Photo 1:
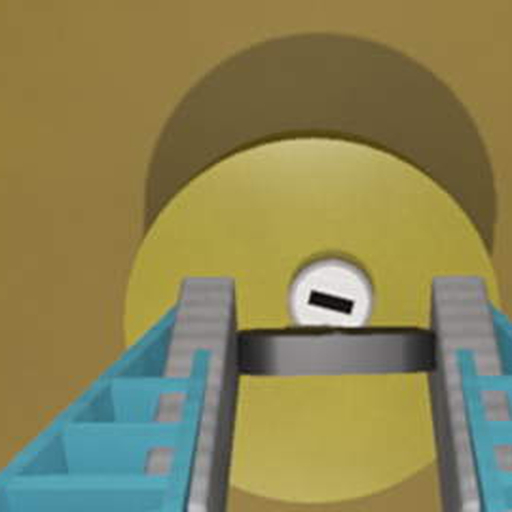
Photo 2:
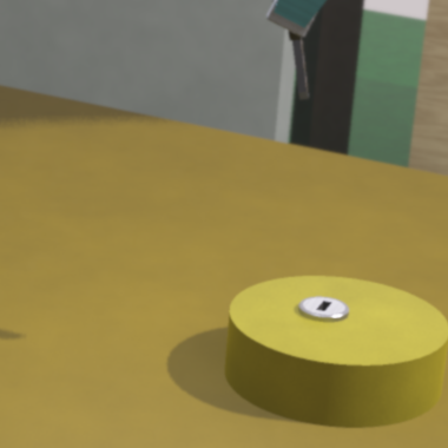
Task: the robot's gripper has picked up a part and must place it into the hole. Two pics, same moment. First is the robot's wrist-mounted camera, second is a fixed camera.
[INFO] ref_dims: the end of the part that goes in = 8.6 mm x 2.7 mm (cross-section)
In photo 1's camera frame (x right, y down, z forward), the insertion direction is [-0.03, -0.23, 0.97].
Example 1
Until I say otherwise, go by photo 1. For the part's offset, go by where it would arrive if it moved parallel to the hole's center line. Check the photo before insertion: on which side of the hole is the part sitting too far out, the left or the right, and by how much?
The left, 3.0 mm
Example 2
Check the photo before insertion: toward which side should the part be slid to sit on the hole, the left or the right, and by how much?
The right, 3.0 mm
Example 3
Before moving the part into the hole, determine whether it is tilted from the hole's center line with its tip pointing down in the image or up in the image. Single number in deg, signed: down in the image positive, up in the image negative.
12
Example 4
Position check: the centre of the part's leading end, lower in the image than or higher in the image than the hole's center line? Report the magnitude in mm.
13.8 mm higher
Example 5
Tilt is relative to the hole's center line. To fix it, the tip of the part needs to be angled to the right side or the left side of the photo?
It needs to be angled to the right side.
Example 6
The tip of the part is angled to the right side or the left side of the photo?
It is angled to the left side.
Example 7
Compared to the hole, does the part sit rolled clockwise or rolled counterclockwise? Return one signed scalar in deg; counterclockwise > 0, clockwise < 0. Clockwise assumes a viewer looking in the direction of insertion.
16
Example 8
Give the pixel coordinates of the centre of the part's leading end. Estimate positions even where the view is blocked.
(318, 334)
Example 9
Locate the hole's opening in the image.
(331, 302)
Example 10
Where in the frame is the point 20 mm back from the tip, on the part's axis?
(327, 343)
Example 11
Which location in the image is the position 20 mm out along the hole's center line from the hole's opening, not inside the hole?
(333, 328)
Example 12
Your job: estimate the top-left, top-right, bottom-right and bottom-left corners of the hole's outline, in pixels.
(310, 288), (355, 300), (351, 316), (306, 304)
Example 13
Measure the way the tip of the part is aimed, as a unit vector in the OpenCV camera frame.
[-0.08, -0.01, 1.00]
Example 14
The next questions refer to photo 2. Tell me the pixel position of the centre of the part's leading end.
(304, 98)
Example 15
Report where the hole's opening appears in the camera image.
(324, 306)
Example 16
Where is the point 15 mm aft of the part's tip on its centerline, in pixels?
(298, 53)
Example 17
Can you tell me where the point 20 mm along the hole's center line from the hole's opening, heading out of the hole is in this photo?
(329, 252)
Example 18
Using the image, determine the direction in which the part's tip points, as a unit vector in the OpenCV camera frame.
[0.11, 0.95, 0.28]
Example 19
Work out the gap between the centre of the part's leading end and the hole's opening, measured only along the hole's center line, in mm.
74.1
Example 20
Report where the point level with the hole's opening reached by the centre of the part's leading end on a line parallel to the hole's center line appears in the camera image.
(283, 305)
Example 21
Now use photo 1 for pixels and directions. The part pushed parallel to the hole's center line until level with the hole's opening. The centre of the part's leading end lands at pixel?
(315, 234)
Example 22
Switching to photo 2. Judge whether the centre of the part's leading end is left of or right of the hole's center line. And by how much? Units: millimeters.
13.8 mm left
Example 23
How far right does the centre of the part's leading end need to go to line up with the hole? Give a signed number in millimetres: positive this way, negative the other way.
13.8
